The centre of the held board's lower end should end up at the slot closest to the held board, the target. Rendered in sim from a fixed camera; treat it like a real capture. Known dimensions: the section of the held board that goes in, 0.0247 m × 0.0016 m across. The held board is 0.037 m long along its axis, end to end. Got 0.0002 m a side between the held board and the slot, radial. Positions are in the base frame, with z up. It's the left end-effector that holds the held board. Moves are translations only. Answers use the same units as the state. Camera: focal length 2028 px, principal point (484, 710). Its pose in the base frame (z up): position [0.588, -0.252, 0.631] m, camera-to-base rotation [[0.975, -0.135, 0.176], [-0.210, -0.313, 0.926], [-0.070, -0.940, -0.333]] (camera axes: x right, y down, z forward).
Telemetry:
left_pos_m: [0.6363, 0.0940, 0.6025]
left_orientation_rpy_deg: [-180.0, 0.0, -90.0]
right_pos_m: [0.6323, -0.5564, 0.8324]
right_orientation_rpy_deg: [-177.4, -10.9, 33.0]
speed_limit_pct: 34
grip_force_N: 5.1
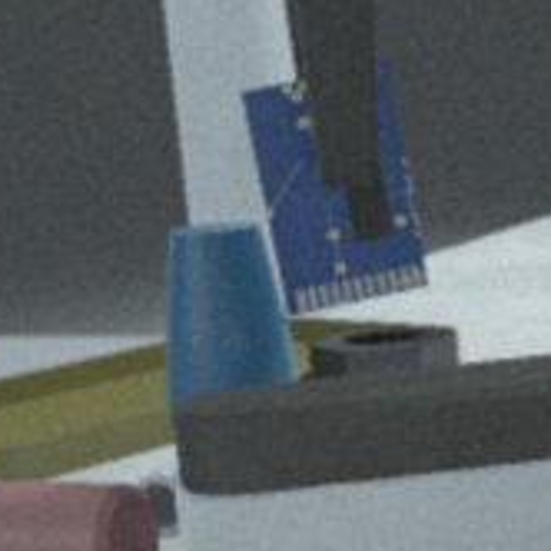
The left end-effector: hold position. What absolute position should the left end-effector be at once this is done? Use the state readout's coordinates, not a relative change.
[0.6363, 0.0940, 0.6025]
